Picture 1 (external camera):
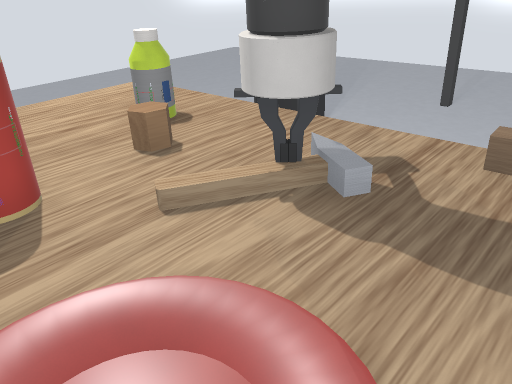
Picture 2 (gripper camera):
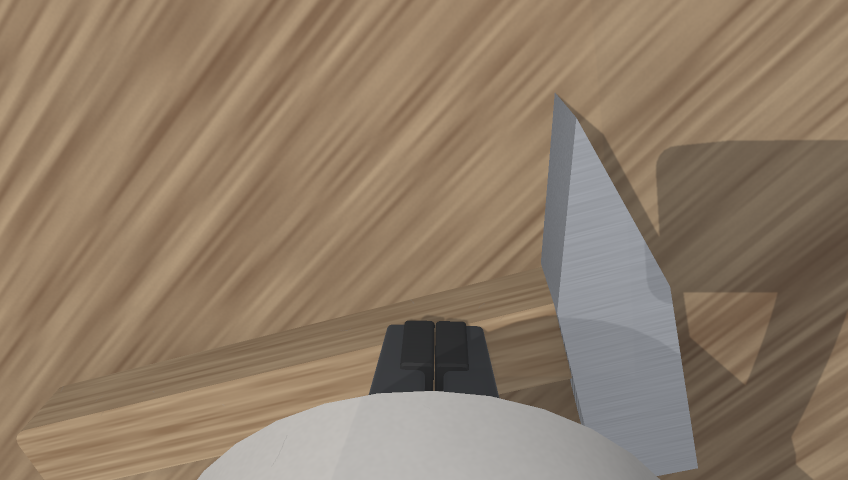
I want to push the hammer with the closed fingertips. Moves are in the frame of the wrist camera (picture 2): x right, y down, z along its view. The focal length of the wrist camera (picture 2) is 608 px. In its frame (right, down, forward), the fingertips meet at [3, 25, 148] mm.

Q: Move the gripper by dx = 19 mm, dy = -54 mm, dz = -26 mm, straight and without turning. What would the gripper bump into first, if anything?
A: The hammer
